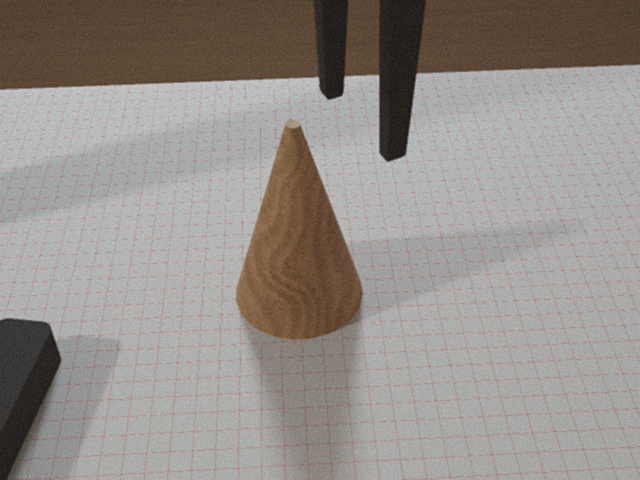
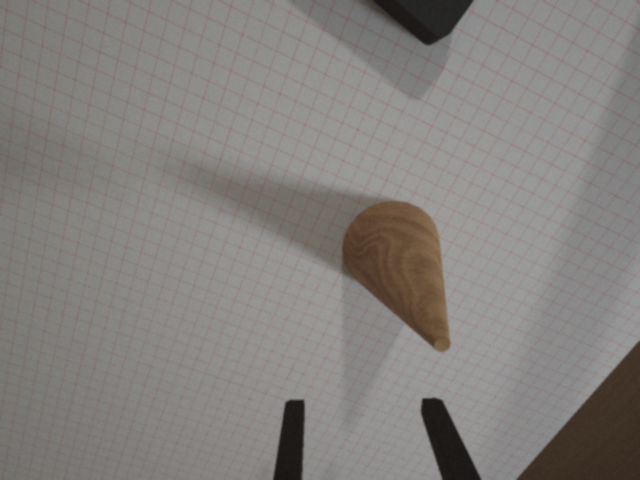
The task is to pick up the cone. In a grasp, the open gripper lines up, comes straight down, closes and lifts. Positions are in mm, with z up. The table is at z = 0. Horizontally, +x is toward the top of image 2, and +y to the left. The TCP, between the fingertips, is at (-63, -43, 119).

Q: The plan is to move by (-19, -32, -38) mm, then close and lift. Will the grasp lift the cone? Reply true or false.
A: false
